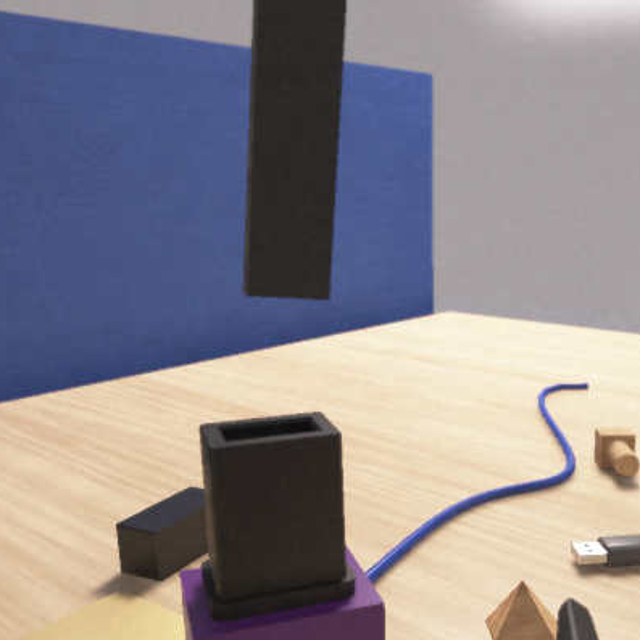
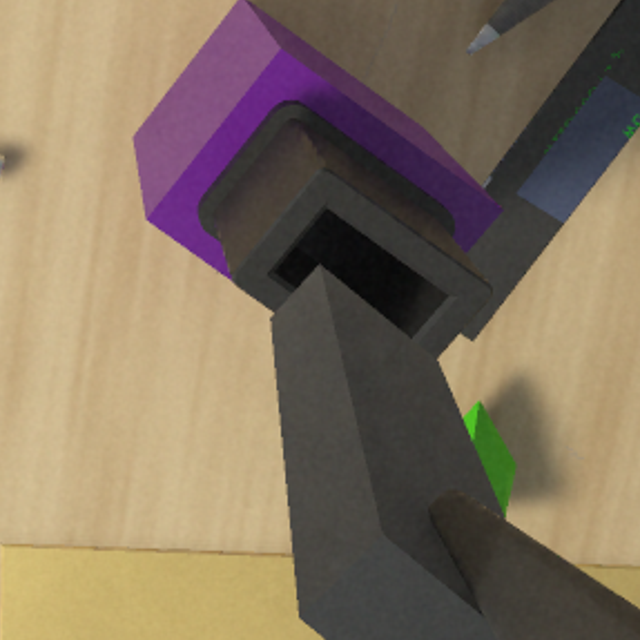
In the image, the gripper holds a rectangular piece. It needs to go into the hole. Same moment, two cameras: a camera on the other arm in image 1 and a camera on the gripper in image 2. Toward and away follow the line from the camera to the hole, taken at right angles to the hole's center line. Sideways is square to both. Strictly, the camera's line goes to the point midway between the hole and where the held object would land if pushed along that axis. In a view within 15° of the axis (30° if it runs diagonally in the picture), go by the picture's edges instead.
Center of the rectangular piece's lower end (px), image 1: [285, 296]
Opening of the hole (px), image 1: [269, 428]
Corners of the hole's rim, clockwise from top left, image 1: [220, 426], [307, 417], [319, 430], [226, 440]
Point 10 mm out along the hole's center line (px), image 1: [266, 385]
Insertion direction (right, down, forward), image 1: [0.01, 0.97, 0.24]
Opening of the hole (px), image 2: [361, 285]
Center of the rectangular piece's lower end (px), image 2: [353, 339]
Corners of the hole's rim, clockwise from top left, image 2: [327, 209], [450, 297], [395, 360], [274, 274]
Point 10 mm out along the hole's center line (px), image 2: [374, 307]
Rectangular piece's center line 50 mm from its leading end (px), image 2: [391, 481]
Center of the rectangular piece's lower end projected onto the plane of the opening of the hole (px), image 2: [320, 271]
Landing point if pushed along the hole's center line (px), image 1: [292, 423]

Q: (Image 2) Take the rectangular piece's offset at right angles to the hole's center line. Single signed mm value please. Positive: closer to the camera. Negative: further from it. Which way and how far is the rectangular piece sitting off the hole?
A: 4.3

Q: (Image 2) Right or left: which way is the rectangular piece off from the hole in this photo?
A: It's off to the left.

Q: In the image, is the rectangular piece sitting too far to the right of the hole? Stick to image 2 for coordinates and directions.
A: No

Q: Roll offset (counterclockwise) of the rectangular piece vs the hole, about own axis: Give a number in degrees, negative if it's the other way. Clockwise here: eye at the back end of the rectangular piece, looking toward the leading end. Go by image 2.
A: -2.8

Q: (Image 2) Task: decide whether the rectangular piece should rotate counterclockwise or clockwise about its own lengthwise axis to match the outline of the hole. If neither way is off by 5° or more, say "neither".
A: neither

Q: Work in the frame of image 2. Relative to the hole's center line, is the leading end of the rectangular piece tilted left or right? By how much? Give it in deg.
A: Right, 2.7°

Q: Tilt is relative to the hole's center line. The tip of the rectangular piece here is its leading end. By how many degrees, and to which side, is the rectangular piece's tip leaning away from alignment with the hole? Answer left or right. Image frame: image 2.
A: 2.7 degrees, right

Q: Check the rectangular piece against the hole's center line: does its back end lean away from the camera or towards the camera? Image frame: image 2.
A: Towards

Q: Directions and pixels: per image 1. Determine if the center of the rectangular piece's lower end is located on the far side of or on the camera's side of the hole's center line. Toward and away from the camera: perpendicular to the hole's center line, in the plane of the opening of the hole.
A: Far side

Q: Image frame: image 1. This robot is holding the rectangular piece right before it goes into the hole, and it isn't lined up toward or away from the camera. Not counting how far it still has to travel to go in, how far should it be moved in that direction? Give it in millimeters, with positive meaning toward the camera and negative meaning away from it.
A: +2.6 mm
